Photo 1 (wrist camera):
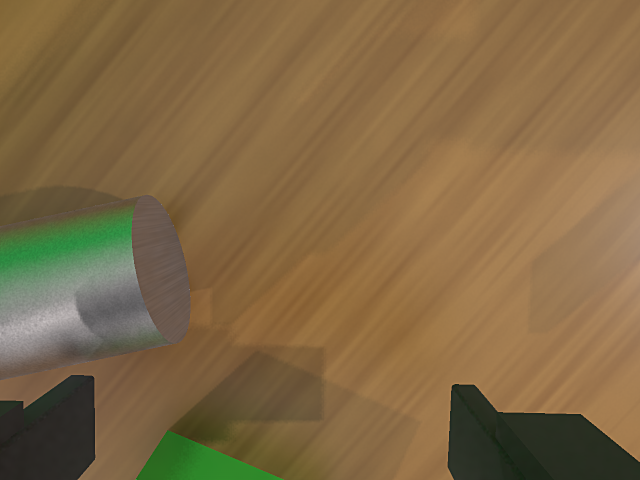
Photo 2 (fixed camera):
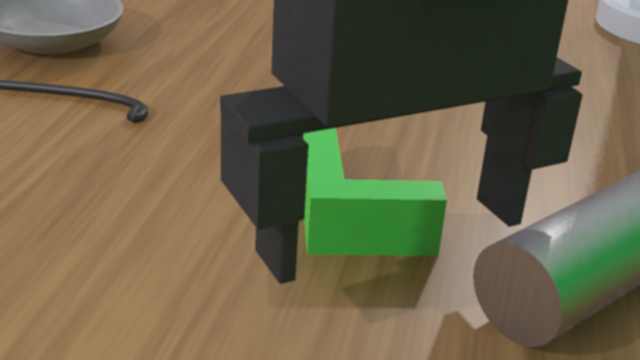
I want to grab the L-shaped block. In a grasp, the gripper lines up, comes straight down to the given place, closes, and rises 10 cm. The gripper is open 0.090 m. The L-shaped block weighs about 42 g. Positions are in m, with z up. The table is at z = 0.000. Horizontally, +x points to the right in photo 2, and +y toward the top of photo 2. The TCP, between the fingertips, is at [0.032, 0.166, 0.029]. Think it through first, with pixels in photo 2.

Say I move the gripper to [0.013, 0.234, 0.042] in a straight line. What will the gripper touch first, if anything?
Path of the gripper's tip: [393, 236] to [341, 121]
Height above the table: 0.029 m to 0.042 m
Nothing is in the way.
Answer: Nothing
